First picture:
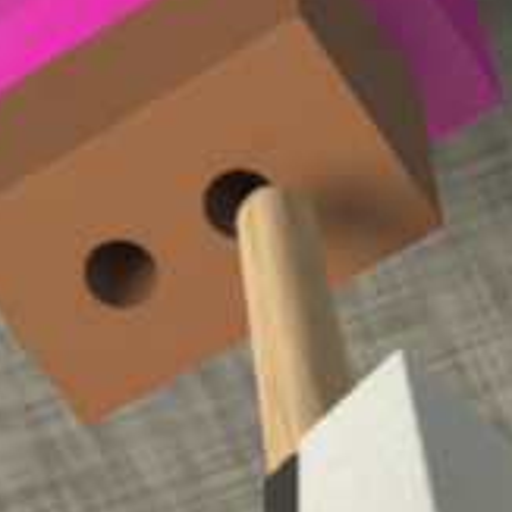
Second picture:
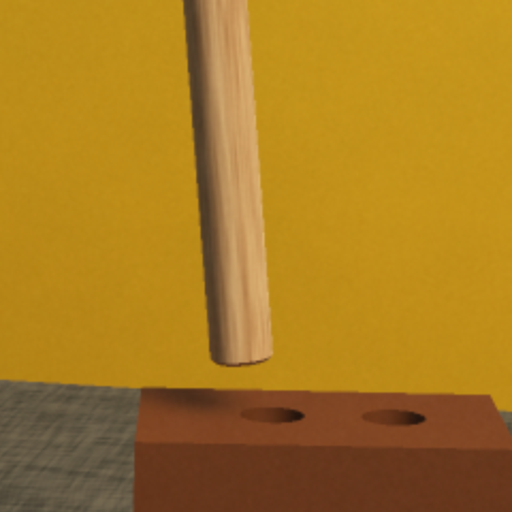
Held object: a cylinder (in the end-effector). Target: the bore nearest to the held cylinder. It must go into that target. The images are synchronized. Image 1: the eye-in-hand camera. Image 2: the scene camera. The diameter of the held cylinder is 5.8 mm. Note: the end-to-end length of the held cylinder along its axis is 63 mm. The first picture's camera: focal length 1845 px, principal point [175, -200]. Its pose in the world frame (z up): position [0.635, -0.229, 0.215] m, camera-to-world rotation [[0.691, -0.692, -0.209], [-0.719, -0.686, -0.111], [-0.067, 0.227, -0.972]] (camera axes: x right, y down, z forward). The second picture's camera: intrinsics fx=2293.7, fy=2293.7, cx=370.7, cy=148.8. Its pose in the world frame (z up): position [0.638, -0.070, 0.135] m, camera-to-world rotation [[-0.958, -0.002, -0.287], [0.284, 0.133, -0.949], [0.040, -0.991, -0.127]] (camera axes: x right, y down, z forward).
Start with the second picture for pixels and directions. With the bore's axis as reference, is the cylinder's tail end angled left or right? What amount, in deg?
Left, 6°
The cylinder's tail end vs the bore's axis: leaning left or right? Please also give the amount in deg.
Left, 6°
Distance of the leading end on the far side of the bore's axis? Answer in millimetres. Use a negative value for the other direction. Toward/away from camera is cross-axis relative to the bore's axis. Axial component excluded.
1
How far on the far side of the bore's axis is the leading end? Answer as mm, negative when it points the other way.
1
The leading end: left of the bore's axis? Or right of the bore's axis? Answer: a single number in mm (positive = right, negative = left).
-3
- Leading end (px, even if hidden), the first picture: [276, 220]
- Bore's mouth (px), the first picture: [240, 204]
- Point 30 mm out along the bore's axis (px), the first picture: [224, 418]
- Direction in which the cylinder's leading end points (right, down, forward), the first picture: [-0.02, -0.16, 0.99]
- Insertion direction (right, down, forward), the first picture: [0.07, -0.23, 0.97]
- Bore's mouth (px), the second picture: [272, 414]
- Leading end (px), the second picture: [241, 360]
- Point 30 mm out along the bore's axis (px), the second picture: [283, 90]
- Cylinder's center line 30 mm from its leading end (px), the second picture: [217, 35]
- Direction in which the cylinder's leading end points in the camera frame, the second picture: [0.06, 0.99, 0.14]
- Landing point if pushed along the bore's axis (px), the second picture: [240, 412]
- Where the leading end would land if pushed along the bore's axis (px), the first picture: [277, 192]
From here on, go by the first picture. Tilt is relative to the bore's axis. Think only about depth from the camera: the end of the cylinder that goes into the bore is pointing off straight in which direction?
Away from the camera
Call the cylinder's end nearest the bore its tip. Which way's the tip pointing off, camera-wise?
Away from the camera.
